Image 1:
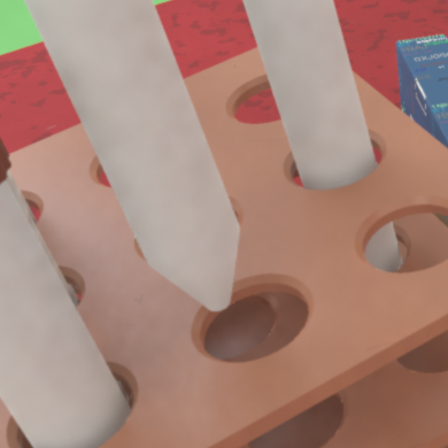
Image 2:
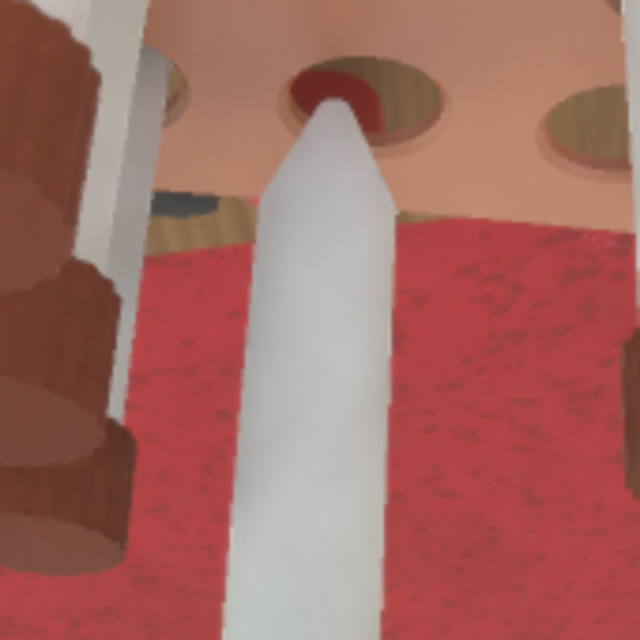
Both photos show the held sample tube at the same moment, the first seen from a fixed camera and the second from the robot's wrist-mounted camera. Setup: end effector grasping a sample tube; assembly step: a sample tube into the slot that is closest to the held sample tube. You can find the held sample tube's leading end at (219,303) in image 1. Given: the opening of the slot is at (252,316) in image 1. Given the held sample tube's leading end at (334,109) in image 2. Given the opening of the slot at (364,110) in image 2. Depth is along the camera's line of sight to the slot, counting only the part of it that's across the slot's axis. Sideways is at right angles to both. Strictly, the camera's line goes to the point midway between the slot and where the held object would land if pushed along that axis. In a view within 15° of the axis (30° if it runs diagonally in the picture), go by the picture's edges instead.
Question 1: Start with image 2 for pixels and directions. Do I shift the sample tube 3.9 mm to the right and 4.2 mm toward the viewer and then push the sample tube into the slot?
No. That move goes the wrong way. Shift the sample tube 3.9 mm to the right and 4.2 mm away from the viewer. Then guide it straight in.
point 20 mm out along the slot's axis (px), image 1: (219,234)
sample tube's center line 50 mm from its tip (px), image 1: (121,73)
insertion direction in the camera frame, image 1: [0.16, 0.77, 0.62]
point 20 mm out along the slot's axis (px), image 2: (357,239)
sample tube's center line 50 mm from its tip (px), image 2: (310,470)
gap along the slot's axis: 3.1 mm
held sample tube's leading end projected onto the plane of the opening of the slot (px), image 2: (336,89)
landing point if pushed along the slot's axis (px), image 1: (224,315)
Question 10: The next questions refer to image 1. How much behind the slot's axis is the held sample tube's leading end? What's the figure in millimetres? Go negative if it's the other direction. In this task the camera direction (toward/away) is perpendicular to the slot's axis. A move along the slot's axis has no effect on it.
+3.4
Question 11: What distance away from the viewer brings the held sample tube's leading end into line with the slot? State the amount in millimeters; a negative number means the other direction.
-3.4
